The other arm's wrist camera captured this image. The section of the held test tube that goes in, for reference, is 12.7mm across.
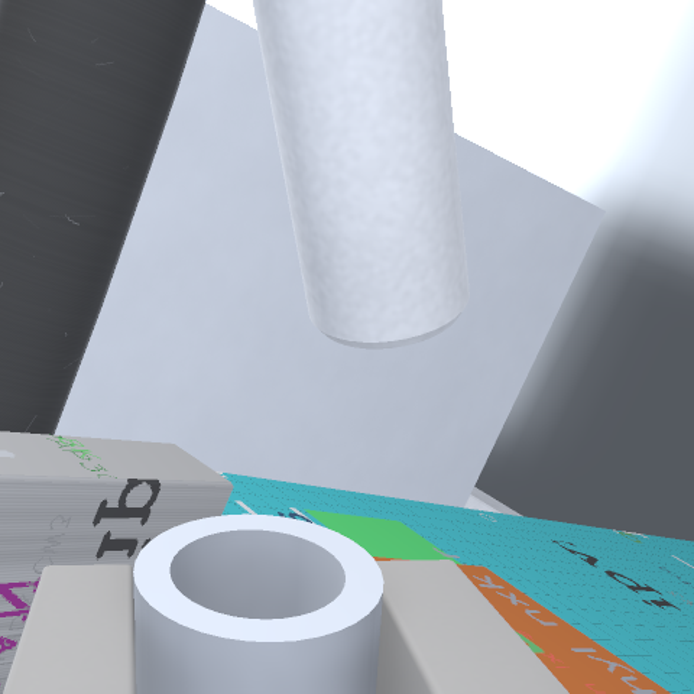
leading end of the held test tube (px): [388, 311]
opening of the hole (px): [256, 571]
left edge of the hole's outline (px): [170, 563]
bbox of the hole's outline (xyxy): [170, 530, 345, 618]
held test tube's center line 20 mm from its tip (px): [355, 70]
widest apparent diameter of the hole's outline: 175 px
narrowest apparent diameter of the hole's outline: 89 px
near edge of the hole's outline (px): [249, 618]
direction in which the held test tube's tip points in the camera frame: [0.24, 0.85, 0.48]

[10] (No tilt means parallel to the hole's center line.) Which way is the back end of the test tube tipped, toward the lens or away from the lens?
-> Toward the lens

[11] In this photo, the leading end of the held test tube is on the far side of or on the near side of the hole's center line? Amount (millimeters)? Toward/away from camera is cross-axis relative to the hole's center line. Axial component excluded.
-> near side, 3 mm

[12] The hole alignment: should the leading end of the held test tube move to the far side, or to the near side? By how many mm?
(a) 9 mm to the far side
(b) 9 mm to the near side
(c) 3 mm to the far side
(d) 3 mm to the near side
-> c

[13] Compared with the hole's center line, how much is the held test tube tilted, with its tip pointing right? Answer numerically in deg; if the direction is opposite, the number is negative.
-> +11

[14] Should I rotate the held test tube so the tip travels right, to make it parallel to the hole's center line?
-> no
